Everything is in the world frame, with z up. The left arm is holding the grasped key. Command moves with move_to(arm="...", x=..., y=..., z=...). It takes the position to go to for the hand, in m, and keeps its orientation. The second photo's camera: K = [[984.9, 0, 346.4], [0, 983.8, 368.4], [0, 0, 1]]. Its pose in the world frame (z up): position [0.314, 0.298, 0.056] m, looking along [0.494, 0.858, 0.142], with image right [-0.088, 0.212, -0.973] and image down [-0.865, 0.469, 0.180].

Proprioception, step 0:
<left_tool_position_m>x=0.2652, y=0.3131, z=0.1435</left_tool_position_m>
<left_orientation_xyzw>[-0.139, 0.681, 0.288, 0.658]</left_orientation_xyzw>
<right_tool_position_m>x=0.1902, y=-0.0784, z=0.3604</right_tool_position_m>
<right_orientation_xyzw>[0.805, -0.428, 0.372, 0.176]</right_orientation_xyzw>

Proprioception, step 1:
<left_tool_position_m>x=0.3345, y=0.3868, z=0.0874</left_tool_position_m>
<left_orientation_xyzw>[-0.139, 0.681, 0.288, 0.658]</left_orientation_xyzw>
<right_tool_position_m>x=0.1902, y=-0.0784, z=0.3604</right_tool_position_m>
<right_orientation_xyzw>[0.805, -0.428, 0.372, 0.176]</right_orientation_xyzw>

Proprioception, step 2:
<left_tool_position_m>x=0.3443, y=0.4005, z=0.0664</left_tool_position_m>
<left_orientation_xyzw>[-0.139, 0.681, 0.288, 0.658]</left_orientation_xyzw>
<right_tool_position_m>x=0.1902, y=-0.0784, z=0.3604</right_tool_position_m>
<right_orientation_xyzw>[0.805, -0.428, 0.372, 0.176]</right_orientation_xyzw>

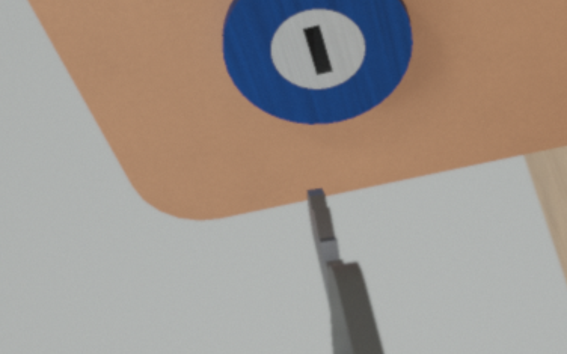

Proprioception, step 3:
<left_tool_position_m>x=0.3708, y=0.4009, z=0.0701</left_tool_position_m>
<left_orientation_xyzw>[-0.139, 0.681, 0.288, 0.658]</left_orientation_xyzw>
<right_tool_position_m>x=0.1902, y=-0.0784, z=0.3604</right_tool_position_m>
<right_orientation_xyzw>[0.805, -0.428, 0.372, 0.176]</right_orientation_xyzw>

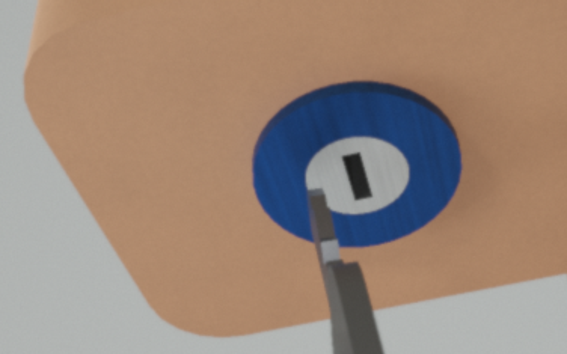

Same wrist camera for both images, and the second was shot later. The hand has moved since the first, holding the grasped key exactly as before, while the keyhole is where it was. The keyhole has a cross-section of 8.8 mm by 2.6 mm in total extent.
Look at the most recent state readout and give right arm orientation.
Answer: [0.805, -0.428, 0.372, 0.176]

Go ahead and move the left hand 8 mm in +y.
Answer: move_to(arm="left", x=0.3708, y=0.4089, z=0.0701)
